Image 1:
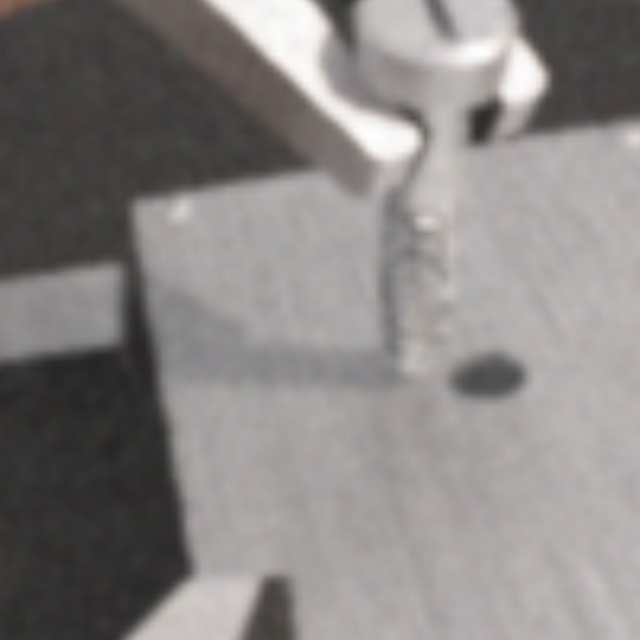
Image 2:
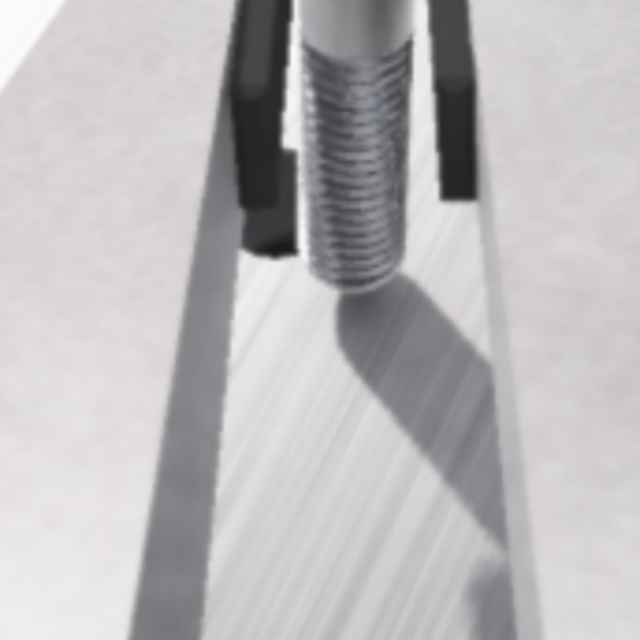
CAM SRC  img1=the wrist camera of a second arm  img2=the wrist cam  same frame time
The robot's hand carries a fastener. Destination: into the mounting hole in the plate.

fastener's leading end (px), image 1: (410, 346)
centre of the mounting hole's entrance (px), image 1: (487, 375)
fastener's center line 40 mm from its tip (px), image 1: (432, 66)
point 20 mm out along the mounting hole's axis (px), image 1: (480, 225)
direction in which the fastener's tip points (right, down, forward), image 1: [-0.10, 0.60, 0.79]
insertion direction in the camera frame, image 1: [0.03, 0.76, 0.64]
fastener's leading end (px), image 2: (352, 251)
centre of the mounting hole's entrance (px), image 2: (277, 202)
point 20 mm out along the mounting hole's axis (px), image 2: (254, 74)
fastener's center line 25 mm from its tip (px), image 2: (356, 7)
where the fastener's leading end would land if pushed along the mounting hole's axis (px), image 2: (355, 274)
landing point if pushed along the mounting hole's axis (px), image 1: (412, 376)

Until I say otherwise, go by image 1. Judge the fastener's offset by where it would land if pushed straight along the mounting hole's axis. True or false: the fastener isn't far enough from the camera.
False

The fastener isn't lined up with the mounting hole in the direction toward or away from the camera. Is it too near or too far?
Too far

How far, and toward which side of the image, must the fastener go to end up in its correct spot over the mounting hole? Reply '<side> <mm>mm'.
right 8.6mm

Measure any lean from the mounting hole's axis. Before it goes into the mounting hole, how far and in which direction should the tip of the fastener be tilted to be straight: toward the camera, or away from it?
13.0° toward the camera

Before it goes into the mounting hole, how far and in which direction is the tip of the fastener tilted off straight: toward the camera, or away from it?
13.0° away from the camera

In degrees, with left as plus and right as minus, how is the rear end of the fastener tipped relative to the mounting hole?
-6.3°

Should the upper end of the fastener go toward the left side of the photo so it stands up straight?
Yes

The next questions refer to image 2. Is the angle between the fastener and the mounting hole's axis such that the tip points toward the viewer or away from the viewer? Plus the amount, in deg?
toward, 13.5°
